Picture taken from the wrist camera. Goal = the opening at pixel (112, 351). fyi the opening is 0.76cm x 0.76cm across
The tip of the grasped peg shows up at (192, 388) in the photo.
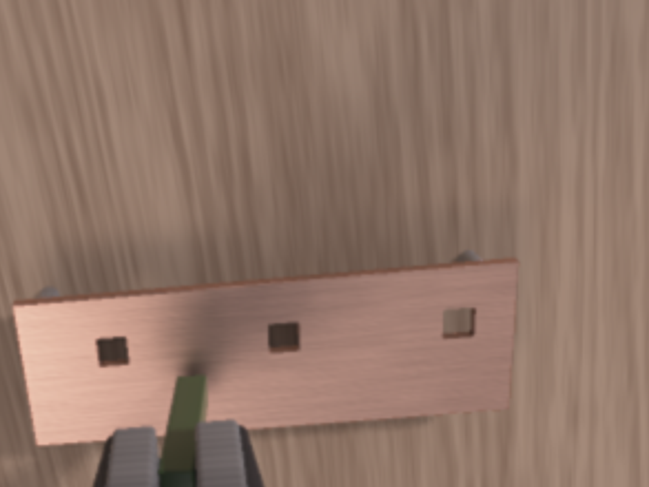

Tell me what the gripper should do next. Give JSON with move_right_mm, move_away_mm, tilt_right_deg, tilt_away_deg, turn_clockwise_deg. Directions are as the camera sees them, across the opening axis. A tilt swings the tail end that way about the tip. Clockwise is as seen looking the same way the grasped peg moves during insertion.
{"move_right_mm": -19.7, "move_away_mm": -7.3, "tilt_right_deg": 5, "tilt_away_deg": 0, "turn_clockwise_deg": 0}
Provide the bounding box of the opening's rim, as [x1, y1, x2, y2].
[94, 335, 129, 367]
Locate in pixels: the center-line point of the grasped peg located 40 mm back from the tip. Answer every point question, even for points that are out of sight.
(179, 473)
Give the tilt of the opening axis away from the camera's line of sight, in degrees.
23 degrees
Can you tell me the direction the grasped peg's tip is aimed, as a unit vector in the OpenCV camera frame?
[0.10, -0.42, 0.90]
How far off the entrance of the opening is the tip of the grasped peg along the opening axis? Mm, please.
3 mm
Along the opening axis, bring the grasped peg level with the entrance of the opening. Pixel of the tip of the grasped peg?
(192, 384)
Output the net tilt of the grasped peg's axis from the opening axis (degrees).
5 degrees
